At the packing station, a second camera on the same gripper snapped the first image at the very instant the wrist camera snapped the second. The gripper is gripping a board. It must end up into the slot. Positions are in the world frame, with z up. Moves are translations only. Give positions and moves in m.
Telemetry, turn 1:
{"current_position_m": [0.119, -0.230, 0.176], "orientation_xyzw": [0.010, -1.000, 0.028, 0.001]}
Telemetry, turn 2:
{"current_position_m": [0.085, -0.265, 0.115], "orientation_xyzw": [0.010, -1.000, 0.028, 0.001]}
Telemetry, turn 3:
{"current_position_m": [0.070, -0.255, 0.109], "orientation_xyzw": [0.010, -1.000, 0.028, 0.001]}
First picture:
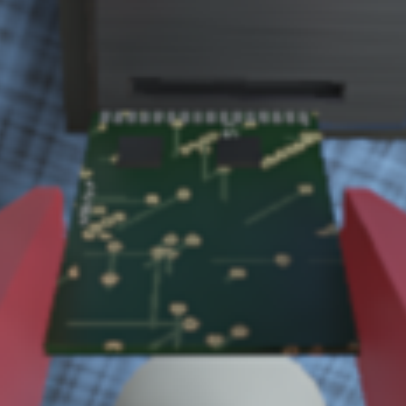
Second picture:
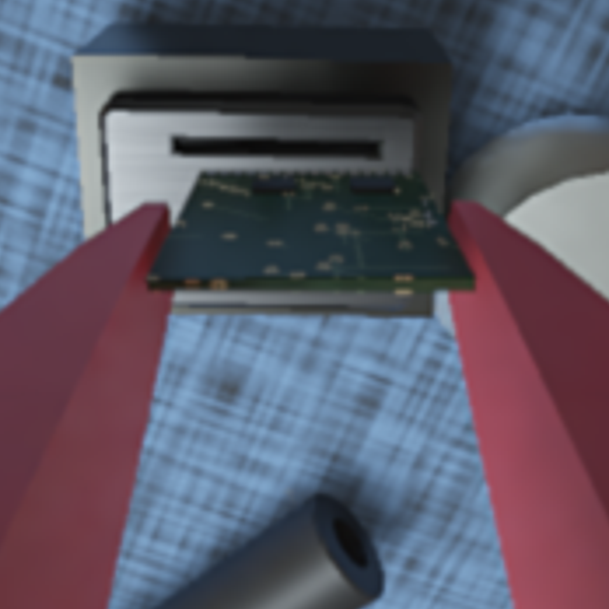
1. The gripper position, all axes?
[0.070, -0.255, 0.109]
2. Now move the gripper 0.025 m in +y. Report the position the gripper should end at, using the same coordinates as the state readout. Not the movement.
[0.070, -0.230, 0.109]
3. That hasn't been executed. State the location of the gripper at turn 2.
[0.085, -0.265, 0.115]
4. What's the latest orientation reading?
[0.010, -1.000, 0.028, 0.001]
